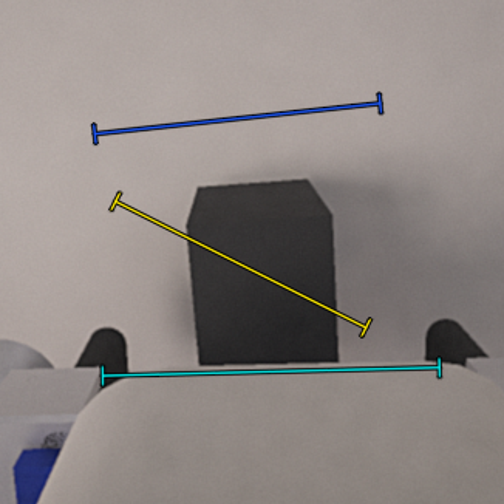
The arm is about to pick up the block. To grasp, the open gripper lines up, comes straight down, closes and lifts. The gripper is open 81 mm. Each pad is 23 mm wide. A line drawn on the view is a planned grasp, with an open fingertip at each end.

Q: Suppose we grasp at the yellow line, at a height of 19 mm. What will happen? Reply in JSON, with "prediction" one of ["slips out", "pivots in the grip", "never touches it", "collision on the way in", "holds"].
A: {"prediction": "holds"}
